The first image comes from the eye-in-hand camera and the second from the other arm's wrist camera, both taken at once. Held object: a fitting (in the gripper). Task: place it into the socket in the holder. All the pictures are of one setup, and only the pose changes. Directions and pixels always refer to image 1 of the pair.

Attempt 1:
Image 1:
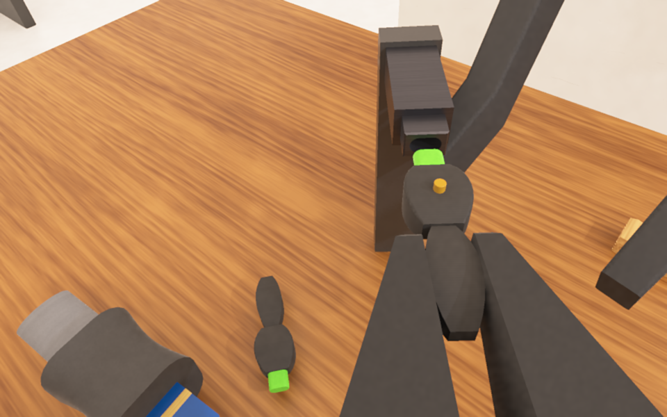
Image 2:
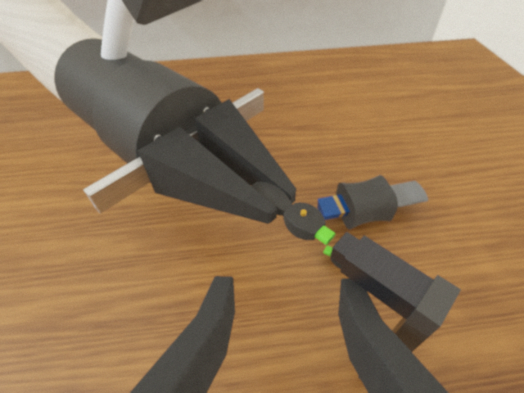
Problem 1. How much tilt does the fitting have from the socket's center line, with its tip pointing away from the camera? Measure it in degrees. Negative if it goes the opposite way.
0

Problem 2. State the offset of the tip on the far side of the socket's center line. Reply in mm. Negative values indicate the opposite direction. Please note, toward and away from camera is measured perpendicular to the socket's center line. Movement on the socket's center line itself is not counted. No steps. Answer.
0.0

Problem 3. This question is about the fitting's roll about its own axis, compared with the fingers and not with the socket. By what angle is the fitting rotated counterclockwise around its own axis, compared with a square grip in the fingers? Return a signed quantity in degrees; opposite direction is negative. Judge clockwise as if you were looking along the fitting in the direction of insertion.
0
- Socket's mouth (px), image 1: (425, 145)
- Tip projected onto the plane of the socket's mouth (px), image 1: (425, 145)
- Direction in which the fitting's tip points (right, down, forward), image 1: [0.00, -0.74, 0.67]

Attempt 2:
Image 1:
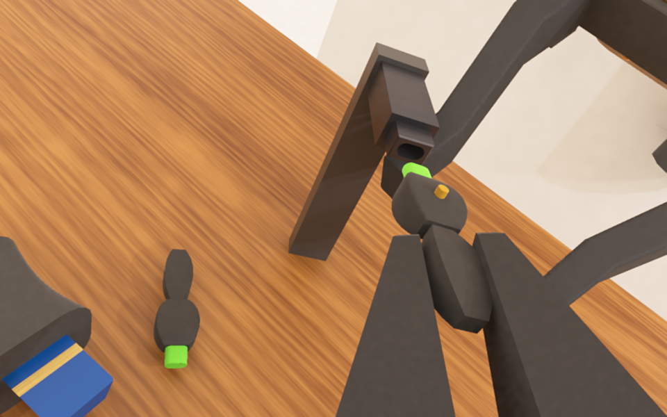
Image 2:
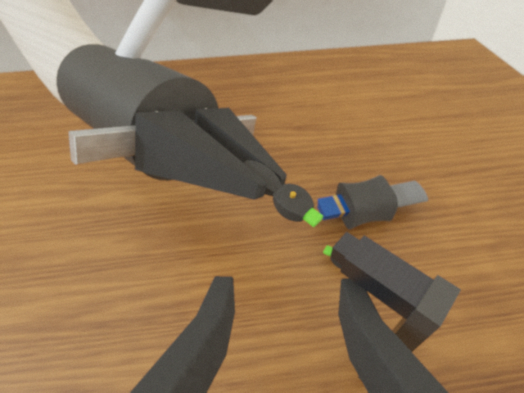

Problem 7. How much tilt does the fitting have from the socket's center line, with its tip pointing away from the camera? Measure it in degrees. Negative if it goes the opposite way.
5

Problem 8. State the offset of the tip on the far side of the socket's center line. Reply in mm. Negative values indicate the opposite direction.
-3.7

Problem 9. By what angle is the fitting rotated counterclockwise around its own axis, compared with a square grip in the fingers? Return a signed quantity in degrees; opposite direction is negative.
-26
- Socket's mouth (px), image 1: (410, 151)
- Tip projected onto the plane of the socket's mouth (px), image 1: (408, 141)
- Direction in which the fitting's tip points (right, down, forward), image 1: [-0.06, -0.61, 0.79]

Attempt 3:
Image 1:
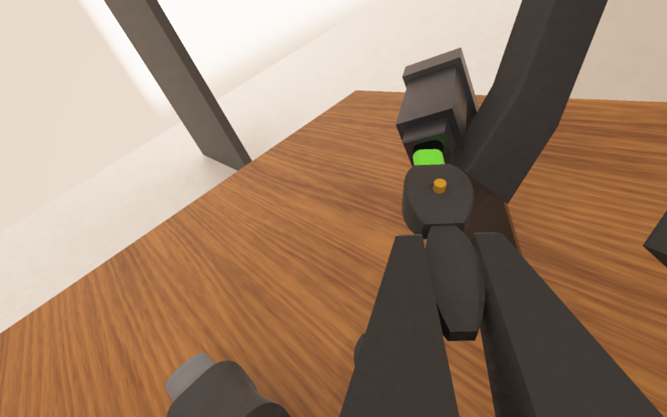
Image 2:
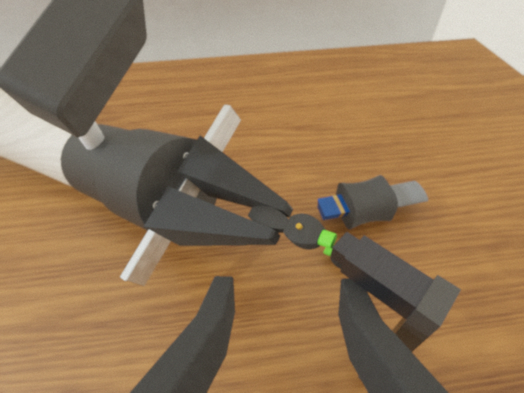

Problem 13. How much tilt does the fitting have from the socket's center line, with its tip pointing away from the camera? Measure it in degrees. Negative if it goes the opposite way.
-10

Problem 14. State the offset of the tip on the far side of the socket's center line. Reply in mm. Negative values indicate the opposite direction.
0.2

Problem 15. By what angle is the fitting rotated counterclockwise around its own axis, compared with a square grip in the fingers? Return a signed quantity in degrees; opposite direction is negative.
0
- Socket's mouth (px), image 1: (427, 149)
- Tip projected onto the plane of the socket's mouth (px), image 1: (428, 150)
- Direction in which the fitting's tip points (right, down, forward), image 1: [0.00, -0.74, 0.67]

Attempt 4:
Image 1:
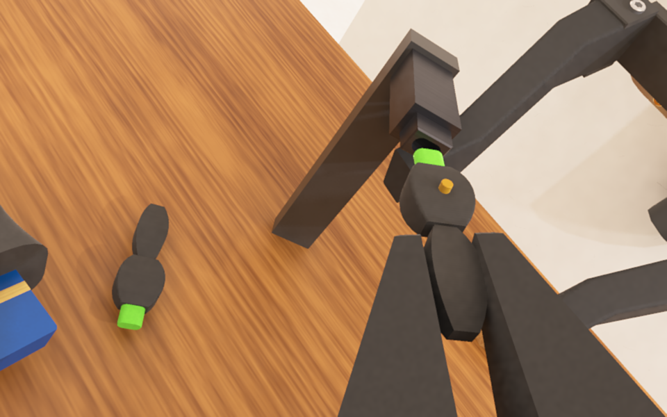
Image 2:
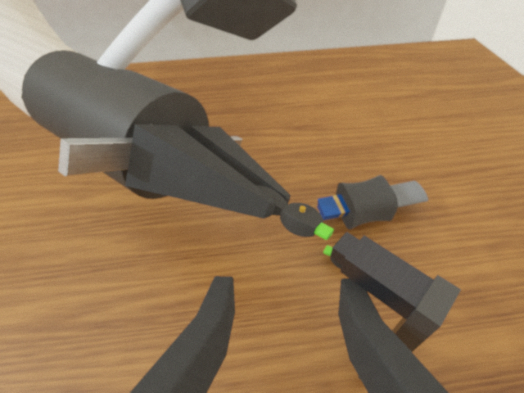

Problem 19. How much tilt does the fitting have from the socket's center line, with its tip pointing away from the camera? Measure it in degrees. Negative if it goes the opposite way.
-5

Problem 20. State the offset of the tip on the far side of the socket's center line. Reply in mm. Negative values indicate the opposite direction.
-1.6

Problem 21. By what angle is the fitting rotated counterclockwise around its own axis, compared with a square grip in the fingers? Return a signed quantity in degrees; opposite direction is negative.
-14
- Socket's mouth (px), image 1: (426, 148)
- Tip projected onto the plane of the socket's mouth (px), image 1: (426, 143)
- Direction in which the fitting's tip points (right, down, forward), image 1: [0.00, -0.74, 0.67]

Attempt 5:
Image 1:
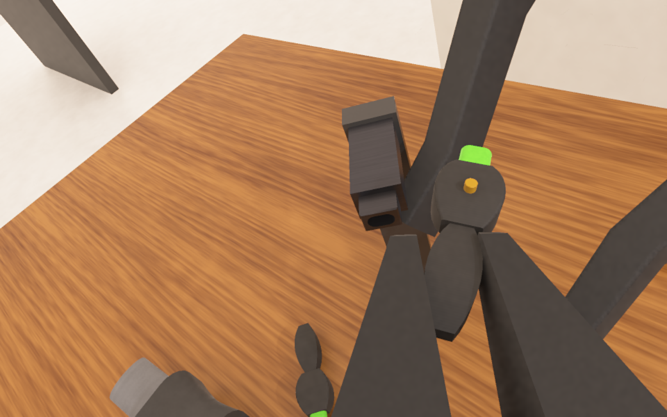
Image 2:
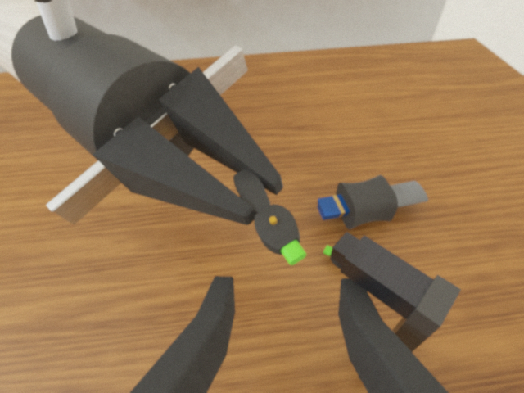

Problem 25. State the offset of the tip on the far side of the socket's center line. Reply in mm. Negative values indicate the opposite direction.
-20.9

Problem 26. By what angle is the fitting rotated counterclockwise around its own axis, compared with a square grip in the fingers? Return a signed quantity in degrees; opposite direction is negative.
1
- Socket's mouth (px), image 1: (381, 220)
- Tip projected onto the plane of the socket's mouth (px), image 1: (475, 147)
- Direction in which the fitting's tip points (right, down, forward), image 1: [0.31, -0.75, 0.58]
